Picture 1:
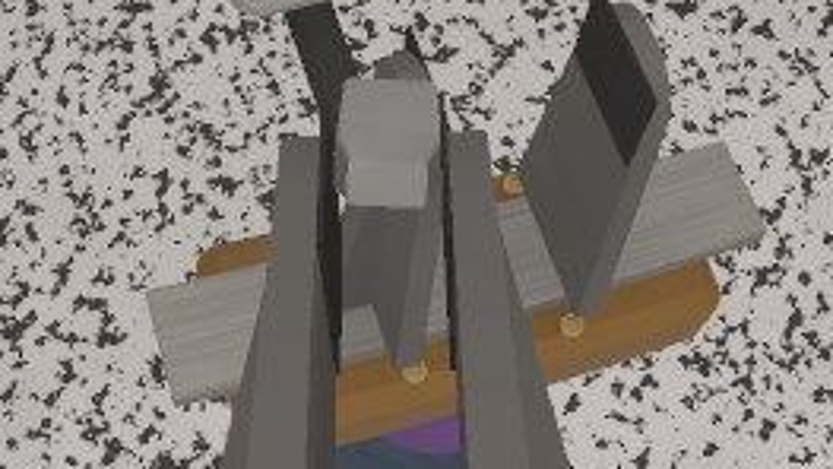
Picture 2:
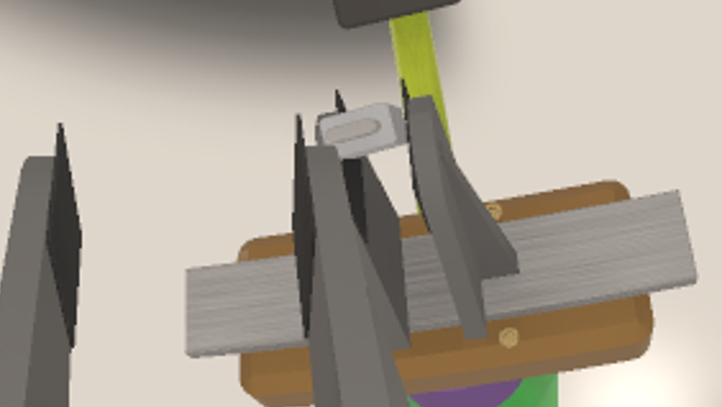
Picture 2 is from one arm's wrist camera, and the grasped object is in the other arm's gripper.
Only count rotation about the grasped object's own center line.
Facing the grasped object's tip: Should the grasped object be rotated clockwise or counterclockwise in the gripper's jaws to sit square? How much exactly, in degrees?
Clockwise, 5.5°
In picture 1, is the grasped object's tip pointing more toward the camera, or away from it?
Away
